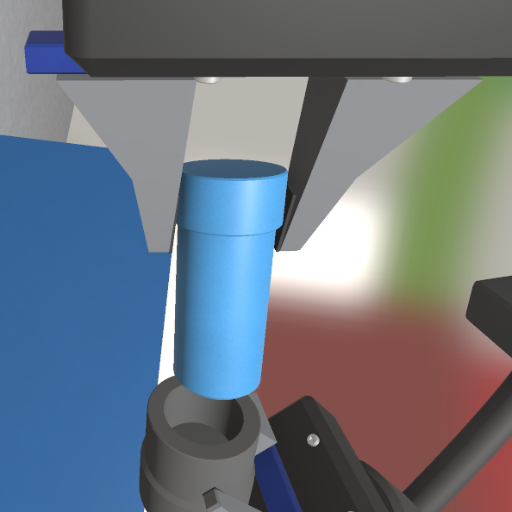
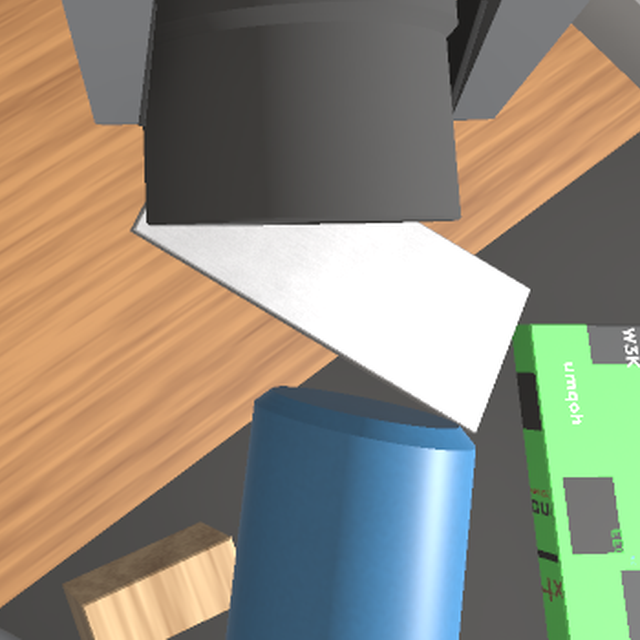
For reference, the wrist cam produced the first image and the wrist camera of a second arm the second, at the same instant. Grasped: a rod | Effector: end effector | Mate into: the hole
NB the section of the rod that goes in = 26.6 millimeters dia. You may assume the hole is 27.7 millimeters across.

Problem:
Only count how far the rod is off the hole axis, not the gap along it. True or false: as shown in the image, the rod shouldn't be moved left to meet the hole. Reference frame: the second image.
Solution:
False
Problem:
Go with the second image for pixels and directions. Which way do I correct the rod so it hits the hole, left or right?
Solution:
left
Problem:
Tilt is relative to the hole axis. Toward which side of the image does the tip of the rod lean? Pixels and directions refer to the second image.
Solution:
Right
